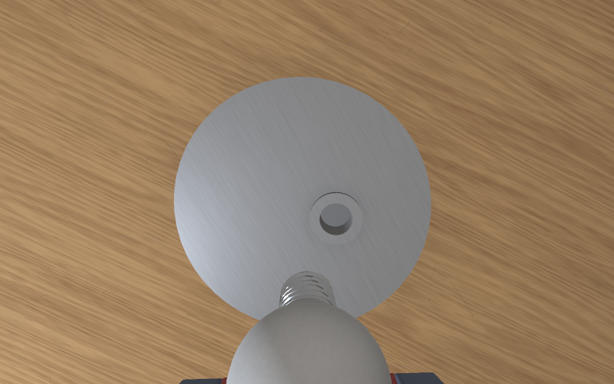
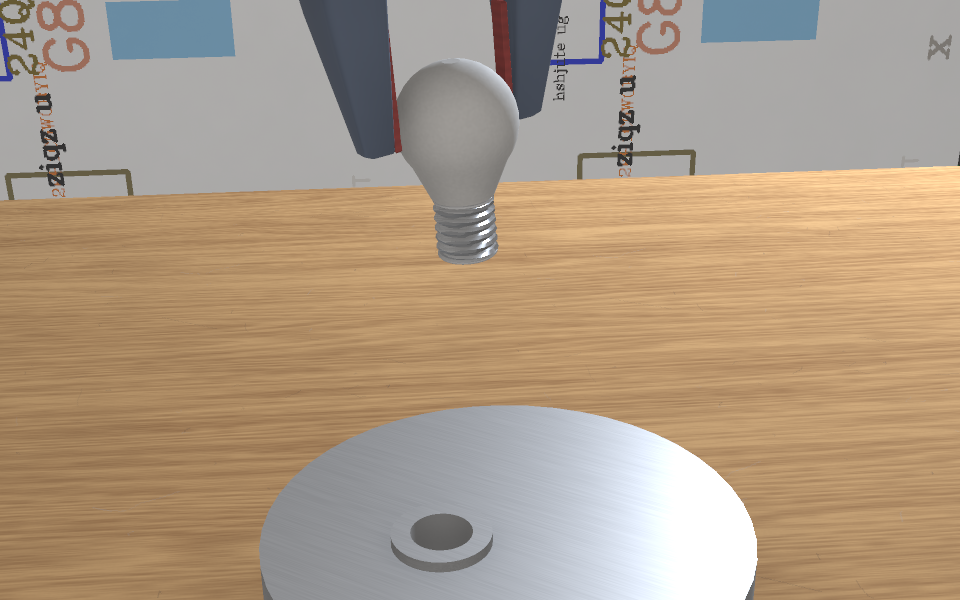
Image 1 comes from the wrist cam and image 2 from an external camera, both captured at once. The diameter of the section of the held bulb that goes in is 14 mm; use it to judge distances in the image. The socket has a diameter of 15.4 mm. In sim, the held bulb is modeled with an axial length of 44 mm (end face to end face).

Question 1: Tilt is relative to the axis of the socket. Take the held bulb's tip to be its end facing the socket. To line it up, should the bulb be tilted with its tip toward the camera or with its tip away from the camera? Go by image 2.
Tilt it 2° with its tip toward the camera.
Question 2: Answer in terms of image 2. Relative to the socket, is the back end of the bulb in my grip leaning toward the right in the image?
No
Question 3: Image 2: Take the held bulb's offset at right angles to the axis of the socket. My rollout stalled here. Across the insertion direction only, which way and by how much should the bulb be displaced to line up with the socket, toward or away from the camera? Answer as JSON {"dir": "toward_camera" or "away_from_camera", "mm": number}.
{"dir": "toward_camera", "mm": 5}
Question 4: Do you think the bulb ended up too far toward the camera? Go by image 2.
No
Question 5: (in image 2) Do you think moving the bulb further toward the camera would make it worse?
No
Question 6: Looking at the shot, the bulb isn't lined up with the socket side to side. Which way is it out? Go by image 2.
Right
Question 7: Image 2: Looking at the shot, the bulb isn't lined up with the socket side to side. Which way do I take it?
Left
